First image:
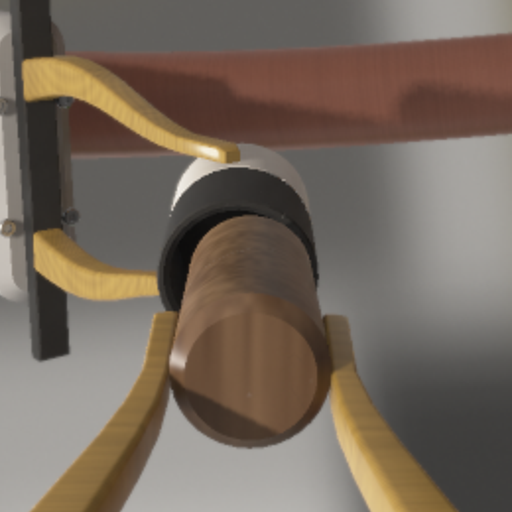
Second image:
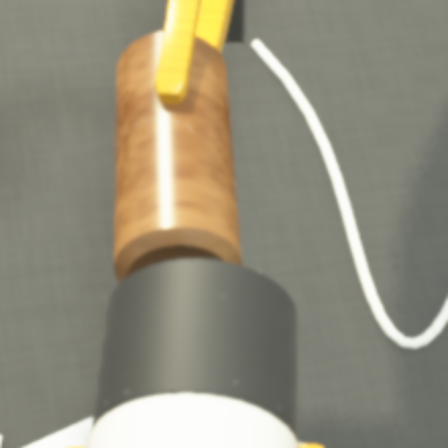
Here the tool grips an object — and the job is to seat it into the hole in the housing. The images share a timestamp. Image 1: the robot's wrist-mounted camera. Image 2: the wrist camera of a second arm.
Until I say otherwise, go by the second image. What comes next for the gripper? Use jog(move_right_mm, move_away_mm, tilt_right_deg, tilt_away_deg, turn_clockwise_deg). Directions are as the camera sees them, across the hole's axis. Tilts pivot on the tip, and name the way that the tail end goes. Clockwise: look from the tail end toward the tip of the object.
jog(4.2, -2.8, 5, -1, 0)
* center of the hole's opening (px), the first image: (237, 277)
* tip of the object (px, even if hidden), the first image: (250, 272)
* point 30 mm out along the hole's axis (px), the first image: (233, 345)
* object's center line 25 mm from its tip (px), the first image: (250, 316)
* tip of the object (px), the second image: (178, 277)
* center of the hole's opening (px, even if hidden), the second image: (202, 316)
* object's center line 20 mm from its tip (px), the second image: (175, 186)
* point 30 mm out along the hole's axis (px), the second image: (211, 173)
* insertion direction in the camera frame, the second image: [-0.04, 0.80, -0.60]
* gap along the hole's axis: 9.2 mm
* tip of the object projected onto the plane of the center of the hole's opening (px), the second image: (174, 324)
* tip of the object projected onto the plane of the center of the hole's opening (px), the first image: (251, 254)

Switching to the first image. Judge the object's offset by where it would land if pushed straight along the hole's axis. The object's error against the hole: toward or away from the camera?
Toward

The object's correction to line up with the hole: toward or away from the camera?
Away
